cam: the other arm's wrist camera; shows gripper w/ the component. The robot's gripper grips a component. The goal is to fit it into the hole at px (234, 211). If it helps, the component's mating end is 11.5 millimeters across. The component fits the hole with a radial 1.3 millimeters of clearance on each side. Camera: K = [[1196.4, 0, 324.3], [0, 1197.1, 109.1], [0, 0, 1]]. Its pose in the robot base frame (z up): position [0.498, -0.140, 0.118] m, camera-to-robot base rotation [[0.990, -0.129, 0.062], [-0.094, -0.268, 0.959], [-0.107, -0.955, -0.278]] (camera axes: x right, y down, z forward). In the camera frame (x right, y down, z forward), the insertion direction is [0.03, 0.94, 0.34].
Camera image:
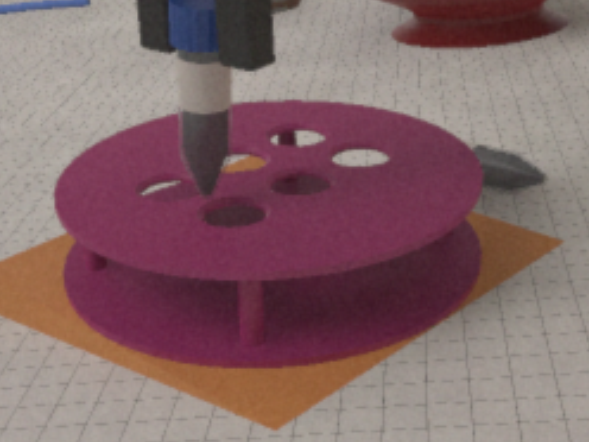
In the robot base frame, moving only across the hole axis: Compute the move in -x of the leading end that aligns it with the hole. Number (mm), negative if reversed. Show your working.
Move right ≈ 5.8 mm, along [1.00, 0.01, -0.07]
Move away from the camera ≈ -5.2 mm, along [-0.01, 1.00, 0.08]
x: 5.8 × 1.0 + -5.2 × -0.01 = 5.9 mm
Answer: -5.9
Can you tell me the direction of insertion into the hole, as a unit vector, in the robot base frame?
[-0.07, 0.08, -0.99]
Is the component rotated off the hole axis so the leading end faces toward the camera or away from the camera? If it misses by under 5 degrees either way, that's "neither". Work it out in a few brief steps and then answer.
If it were straight, the component would be seen about 66° from end-on
It's seen about 63° from end-on
Its tail end leans 66 - 63 = 3° toward the camera, so its leading end points away from the camera
Answer: neither
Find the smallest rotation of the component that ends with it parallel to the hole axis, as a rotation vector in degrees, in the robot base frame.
[-3, -3, 0]
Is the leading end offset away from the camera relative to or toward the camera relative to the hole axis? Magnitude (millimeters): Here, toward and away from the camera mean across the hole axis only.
away, 5.2 mm
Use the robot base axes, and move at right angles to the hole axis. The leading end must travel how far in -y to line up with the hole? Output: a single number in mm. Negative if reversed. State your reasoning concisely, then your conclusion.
Move right ≈ 5.8 mm, along [1.00, 0.01, -0.07]
Move away from the camera ≈ -5.2 mm, along [-0.01, 1.00, 0.08]
y: 5.8 × 0.01 + -5.2 × 1.0 = -5.1 mm
Answer: 5.1
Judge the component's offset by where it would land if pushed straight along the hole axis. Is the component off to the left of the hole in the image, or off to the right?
It's off to the left.
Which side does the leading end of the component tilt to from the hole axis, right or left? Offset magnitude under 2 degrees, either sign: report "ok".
left
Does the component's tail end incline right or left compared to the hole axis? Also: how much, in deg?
right, 3 degrees
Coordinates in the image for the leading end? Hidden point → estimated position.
(206, 196)
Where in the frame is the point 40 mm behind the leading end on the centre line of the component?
(203, 25)
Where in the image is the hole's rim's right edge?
(265, 208)
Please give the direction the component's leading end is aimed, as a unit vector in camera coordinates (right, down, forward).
[-0.02, 0.92, 0.39]
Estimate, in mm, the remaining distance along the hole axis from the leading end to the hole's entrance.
1.8 mm
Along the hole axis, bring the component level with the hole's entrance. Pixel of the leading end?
(207, 203)
